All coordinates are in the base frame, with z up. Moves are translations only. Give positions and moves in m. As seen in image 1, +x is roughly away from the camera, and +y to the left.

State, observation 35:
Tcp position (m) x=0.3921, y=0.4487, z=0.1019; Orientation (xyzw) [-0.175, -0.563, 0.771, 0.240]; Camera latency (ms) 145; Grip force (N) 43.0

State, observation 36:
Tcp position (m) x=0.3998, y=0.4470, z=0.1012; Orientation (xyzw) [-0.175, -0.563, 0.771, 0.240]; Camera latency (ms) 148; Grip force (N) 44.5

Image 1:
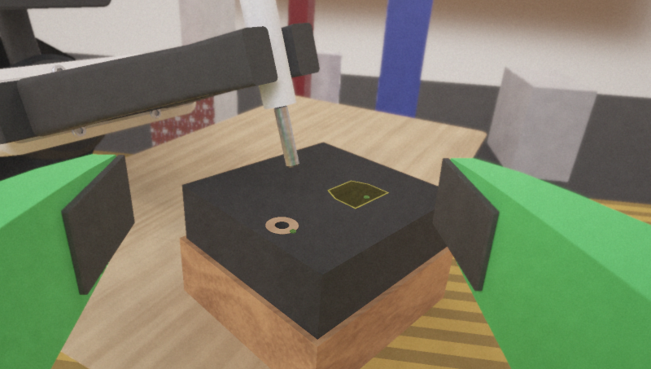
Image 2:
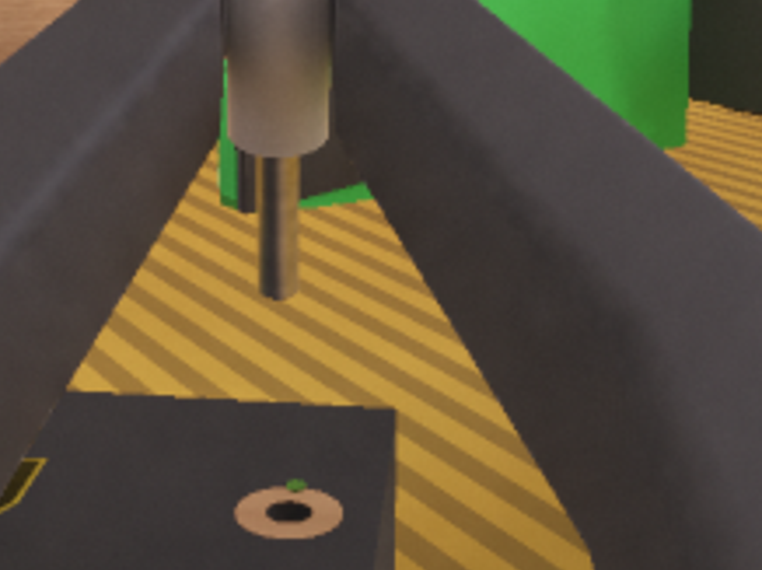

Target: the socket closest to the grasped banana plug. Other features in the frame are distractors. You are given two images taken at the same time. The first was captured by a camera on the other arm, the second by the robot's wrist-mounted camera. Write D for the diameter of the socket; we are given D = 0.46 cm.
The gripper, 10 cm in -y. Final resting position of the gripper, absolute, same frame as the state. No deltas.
x=0.3998, y=0.3470, z=0.1012
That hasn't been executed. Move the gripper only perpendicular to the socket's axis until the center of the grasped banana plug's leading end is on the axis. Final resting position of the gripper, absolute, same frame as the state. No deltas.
x=0.4005, y=0.4499, z=0.1012
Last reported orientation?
[-0.175, -0.563, 0.771, 0.240]
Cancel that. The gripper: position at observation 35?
x=0.3921, y=0.4487, z=0.1019
